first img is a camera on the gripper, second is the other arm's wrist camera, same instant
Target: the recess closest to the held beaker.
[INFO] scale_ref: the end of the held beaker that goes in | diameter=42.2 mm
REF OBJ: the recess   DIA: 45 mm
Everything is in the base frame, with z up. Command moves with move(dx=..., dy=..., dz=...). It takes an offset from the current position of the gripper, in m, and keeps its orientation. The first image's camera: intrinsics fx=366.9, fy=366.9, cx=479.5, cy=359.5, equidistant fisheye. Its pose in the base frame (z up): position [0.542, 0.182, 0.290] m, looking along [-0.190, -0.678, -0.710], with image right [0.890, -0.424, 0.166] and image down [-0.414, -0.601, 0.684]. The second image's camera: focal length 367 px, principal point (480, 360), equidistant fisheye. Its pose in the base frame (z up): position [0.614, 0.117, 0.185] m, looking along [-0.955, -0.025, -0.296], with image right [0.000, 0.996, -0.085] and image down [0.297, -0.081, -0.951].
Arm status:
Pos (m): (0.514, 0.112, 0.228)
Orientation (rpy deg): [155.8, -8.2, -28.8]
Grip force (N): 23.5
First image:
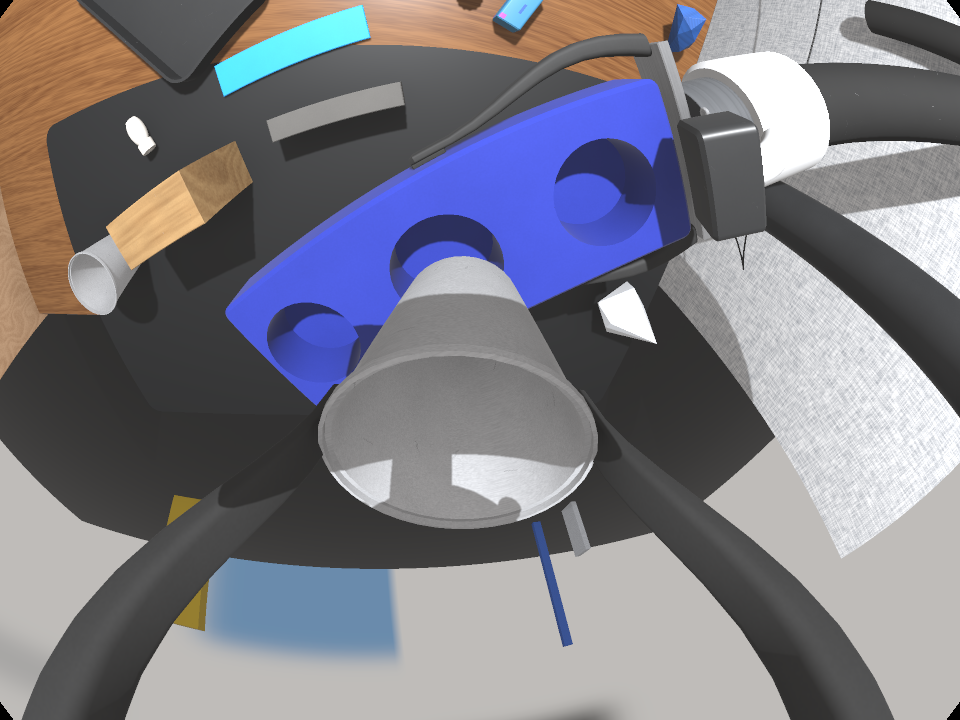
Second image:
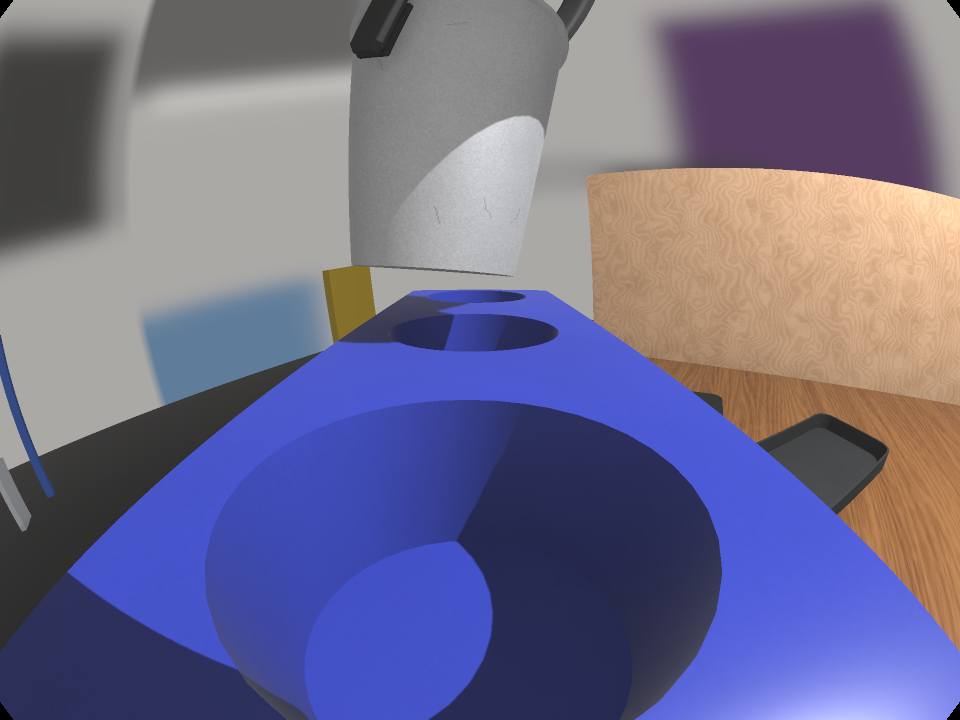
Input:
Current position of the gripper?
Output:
(0.514, 0.112, 0.228)
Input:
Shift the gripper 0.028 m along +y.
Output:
move(dx=0.000, dy=0.028, dz=0.000)
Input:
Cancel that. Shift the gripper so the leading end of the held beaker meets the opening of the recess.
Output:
move(dx=0.000, dy=0.009, dz=-0.016)
